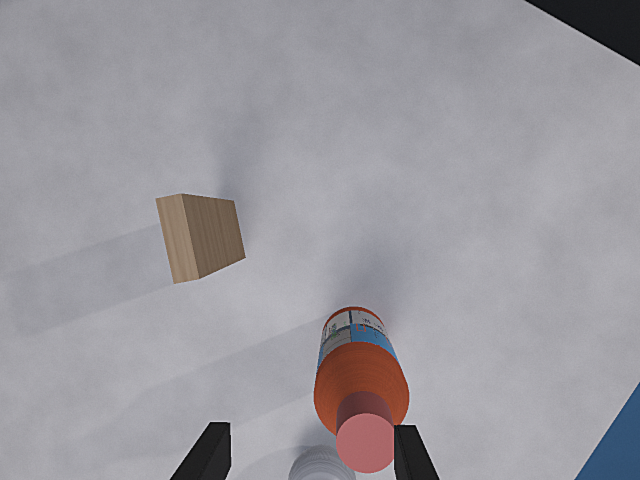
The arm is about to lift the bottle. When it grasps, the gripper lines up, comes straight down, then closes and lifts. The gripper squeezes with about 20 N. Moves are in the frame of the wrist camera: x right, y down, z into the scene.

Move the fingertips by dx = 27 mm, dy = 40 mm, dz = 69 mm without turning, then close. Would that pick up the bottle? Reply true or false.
false

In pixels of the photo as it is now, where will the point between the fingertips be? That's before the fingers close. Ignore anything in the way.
(367, 455)

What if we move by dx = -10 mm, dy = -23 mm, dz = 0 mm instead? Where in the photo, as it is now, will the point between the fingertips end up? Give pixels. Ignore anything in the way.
(283, 380)

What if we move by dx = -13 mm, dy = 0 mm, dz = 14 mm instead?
(279, 426)
